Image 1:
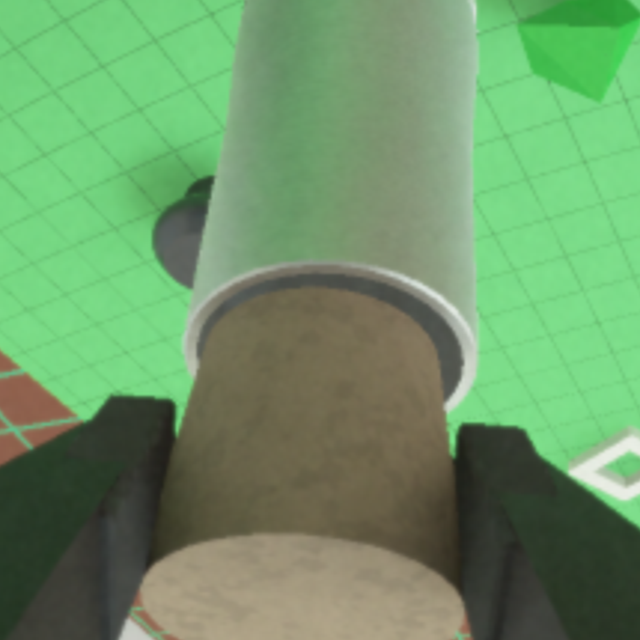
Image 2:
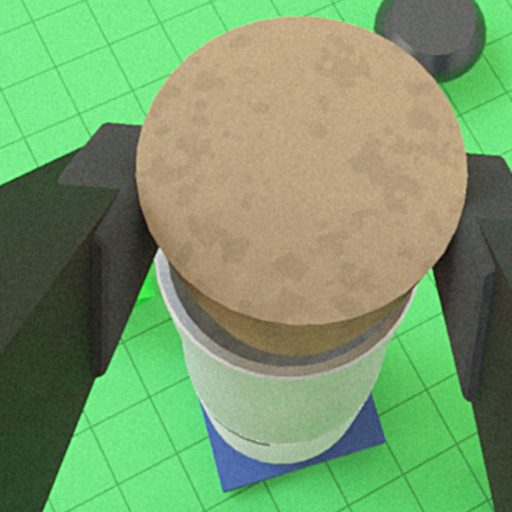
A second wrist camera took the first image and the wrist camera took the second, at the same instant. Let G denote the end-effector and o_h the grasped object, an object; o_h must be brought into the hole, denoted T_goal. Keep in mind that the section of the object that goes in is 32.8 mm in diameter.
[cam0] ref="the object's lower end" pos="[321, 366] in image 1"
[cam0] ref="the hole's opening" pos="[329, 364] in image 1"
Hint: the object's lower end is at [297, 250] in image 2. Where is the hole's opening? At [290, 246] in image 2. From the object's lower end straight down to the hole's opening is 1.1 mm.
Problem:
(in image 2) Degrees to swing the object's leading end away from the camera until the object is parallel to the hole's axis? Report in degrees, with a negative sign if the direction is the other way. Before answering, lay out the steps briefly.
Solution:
Leading end at [297, 250]
30 mm back along its center line: [303, 173]
If it were straight, that would be at [303, 173]
The difference has a component of 0.0 px away from the camera
At about 8.64 px/mm, that's 0.0 / 8.64 = 0.0 mm
Its tail end leans asin(0.0 / 30) = 0° that way
Final answer: 0

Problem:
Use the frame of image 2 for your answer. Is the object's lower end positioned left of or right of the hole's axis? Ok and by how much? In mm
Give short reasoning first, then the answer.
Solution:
Leading end at [297, 250], hole at [290, 246]
Gap along the axis ≈ 1.1 mm
Pushed straight in, it lands at [297, 252]
Its miss has a component of 7.4 px right
Scale that way ≈ 7.27 px/mm
Offset = 7.4 / 7.27 = 1.0 mm
Final answer: Right, 1.0 mm

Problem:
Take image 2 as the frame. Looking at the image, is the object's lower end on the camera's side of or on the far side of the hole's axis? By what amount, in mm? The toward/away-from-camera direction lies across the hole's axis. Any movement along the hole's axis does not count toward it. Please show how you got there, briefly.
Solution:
Image 2: leading end at [297, 250], hole at [290, 246]
Image 1: leading end at [321, 366], hole at [329, 364]
Let g be the gap along the axis, d the offset away from image 2's camera, and s the offset to the right in image 2
s ≈ 1.0 mm
In image 2 it looks -0.5 mm out along the axis: 0.28 g + 0.96 d - 0.01 s = -0.5
In image 1 it looks 0.4 mm out along the axis: 0.79 g + 0.61 d = 0.4
Solving: g = 1.2 mm, d = -0.8 mm
Final answer: Camera's side, 0.8 mm

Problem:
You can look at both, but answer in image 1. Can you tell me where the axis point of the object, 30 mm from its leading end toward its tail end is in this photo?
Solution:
[303, 586]

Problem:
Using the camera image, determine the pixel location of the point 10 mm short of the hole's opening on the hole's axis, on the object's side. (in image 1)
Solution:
[324, 430]

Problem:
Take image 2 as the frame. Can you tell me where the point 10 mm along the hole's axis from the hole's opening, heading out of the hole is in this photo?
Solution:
[291, 224]

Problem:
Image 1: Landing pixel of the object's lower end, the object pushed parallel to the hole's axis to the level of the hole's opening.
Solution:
[321, 359]
